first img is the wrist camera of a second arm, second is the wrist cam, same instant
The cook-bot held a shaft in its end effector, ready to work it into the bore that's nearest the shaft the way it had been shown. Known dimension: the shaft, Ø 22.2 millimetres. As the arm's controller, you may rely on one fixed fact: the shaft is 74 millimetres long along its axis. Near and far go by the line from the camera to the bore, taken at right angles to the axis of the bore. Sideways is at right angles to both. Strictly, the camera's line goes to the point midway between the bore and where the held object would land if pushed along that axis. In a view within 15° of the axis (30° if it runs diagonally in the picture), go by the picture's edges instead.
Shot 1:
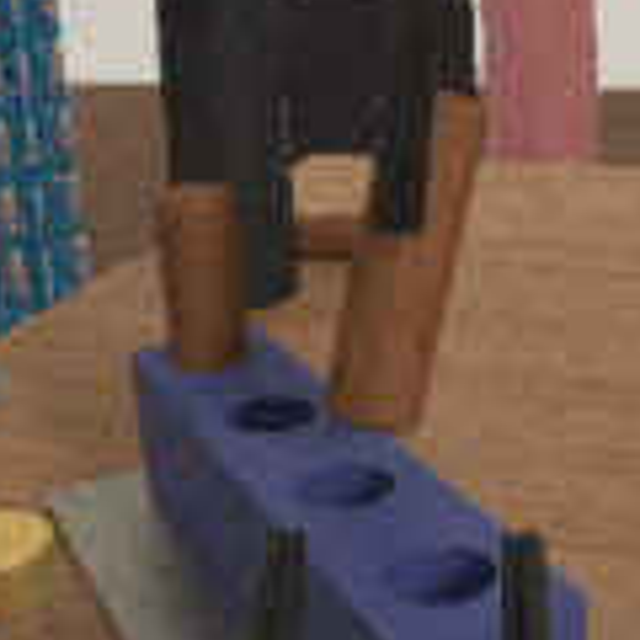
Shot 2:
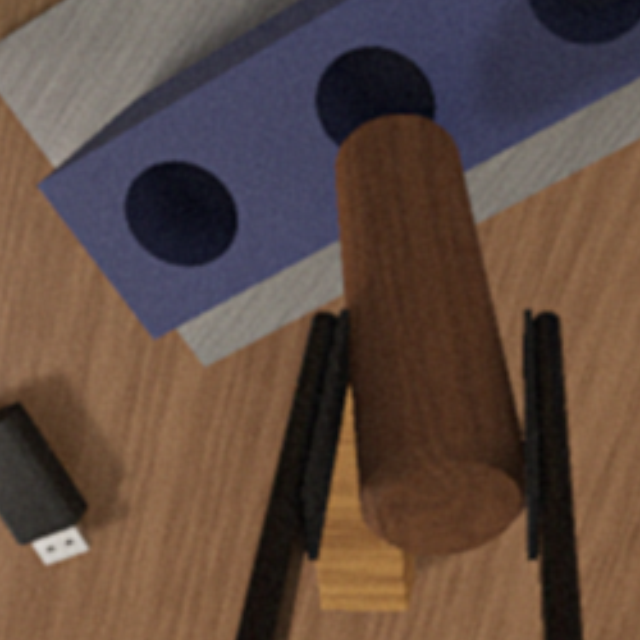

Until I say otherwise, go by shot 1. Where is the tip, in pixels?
(369, 423)
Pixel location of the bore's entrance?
(343, 484)
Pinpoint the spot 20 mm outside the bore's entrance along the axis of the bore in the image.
(336, 402)
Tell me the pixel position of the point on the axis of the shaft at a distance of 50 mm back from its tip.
(417, 202)
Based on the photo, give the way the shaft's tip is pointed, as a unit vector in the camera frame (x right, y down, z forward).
[-0.22, 0.97, 0.07]
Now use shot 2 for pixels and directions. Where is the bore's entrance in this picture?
(375, 104)
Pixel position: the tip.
(397, 160)
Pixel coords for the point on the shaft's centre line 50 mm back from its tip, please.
(428, 367)
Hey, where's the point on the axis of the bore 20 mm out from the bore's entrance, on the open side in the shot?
(353, 143)
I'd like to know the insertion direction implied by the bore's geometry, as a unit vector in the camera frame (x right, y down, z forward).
[0.08, -0.31, 0.95]
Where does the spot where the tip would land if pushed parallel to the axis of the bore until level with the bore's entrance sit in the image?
(408, 135)
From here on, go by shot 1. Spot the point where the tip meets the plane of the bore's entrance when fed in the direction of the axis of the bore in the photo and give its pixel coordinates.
(373, 472)
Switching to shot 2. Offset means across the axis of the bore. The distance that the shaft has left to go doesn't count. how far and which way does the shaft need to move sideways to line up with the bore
8.0 mm left
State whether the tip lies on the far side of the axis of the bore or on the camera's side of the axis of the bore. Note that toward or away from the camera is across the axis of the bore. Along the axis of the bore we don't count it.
far side
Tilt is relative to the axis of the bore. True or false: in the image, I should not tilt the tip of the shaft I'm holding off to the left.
True
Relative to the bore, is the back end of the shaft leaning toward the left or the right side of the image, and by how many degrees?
Toward the right side, 19 degrees
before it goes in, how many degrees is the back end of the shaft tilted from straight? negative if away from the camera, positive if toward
-7°
